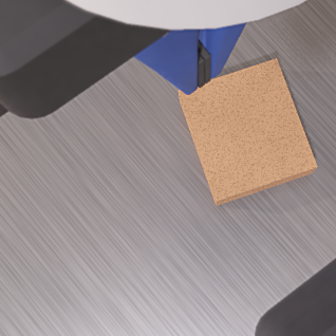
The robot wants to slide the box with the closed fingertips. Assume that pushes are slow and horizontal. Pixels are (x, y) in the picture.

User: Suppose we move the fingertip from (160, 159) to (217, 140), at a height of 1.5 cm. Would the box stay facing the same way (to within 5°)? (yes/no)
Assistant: yes
